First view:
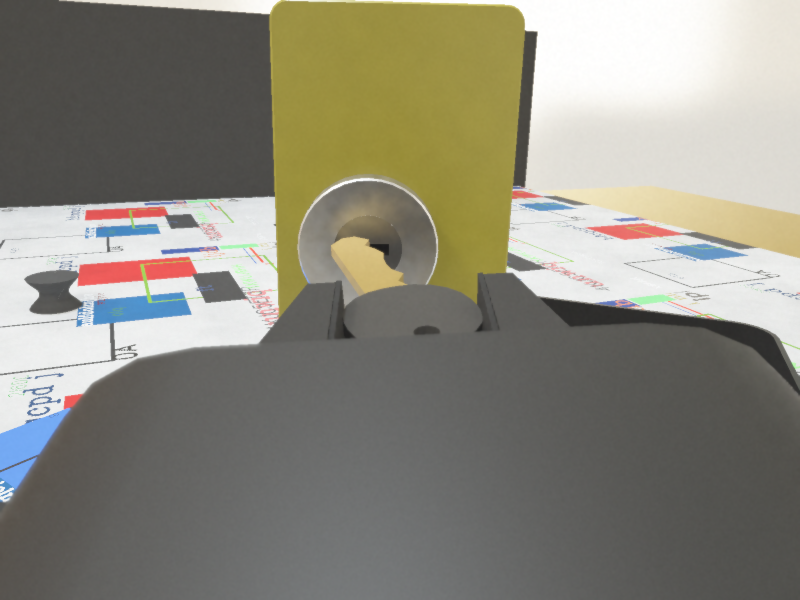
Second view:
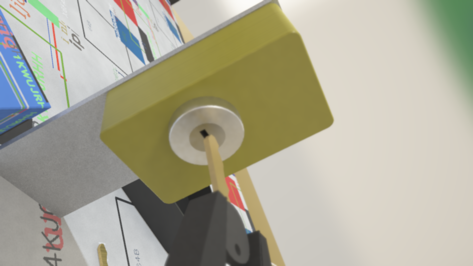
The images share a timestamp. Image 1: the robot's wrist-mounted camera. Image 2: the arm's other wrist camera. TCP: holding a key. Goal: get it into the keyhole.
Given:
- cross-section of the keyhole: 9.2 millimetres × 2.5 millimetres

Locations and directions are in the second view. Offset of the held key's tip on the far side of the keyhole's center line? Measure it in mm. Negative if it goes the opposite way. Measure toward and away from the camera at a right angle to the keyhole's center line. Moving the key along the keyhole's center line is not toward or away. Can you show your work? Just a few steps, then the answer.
The second view: tip at (210, 136), keyhole at (207, 137)
The first view: tip at (348, 242), keyhole at (367, 249)
Let g be the gap along the axis, d the offset away from the second view's camera, and s the offset to the right in the second view
s ≈ 1.3 mm
In the second view it looks -0.1 mm out along the axis: 0.63 g + 0.78 d - 0.01 s = -0.1
In the first view it looks -4.2 mm across the axis (right is positive): 0.97 d + 0.26 s = -4.2
Solving: g = 5.7 mm, d = -4.7 mm
So: -4.7
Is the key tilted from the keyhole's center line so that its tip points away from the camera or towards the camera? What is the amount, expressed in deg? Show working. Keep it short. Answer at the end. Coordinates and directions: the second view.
If it were straight, the key would be seen about 39° from end-on
It's seen about 58° from end-on
Its rear end leans 58 - 39 = 19° away from the camera, so its tip points towards the camera
So: Towards, 19°
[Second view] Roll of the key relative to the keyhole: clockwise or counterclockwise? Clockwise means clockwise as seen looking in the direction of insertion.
Counterclockwise
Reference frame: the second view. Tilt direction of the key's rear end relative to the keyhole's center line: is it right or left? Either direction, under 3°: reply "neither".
neither
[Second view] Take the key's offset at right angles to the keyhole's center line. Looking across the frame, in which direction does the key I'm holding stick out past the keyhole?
To the right.
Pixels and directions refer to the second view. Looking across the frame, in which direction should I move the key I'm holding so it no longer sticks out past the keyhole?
To the left.
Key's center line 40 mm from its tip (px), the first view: (415, 327)
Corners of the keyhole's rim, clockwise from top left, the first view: (346, 243), (389, 244), (388, 255), (346, 254)
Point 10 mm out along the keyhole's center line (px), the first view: (366, 261)
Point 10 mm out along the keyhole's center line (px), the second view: (210, 153)
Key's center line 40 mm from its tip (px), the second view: (230, 237)
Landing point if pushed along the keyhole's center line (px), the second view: (208, 128)
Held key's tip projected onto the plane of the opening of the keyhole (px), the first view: (349, 236)
